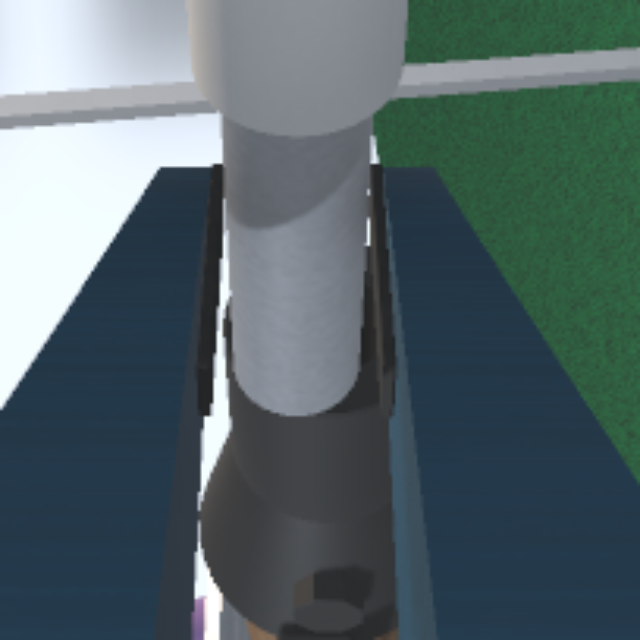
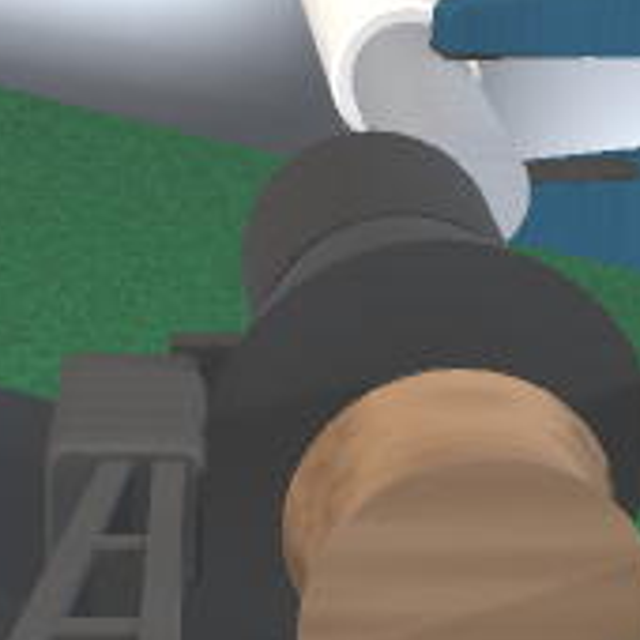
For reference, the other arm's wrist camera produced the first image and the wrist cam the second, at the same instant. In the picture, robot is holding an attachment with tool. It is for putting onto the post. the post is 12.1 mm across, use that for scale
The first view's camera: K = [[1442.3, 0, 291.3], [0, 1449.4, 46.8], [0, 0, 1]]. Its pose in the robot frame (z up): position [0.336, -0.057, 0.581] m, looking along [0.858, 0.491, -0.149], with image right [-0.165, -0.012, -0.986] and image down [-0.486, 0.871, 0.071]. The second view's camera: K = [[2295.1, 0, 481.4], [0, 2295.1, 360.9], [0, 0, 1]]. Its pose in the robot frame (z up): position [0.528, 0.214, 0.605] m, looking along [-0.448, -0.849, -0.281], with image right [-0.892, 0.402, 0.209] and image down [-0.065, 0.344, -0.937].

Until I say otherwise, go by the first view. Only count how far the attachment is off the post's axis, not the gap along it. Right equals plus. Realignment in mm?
-3 mm
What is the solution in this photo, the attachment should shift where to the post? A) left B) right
A
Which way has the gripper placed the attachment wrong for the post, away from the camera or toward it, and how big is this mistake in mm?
Away from the camera, 9 mm.
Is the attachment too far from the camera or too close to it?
Too far from the camera, by 9 mm.
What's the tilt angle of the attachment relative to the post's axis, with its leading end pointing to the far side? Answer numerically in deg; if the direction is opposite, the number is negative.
0.0
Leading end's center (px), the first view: [328, 322]
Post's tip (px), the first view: [296, 360]
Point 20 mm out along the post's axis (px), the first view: [296, 466]
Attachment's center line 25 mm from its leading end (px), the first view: [327, 447]
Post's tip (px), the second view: [462, 194]
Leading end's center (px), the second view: [369, 252]
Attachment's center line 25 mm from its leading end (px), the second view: [402, 363]
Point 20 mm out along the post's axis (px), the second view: [496, 269]
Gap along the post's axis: 6 mm
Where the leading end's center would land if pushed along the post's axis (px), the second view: [361, 229]
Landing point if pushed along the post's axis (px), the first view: [329, 285]
